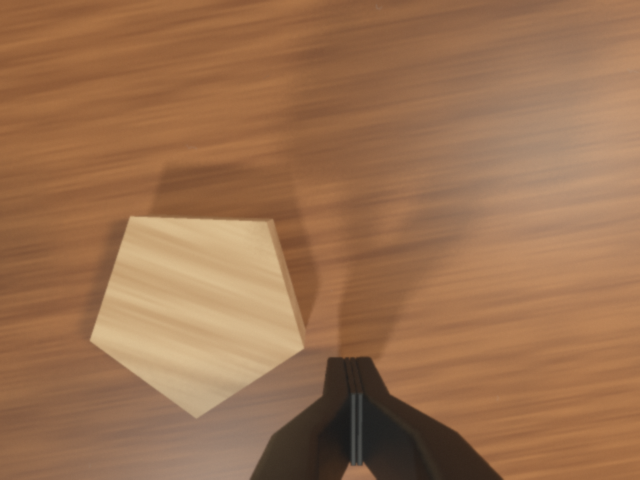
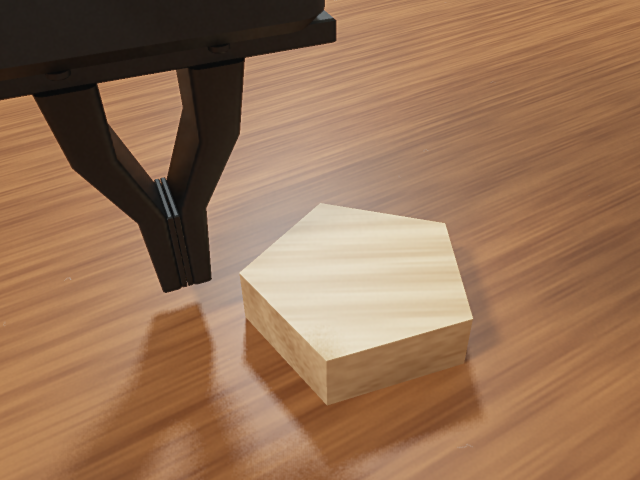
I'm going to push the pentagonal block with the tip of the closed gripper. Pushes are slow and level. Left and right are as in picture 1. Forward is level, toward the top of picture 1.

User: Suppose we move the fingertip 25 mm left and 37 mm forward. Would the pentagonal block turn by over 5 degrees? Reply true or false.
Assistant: true

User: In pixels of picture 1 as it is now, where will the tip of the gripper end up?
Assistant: [271, 274]
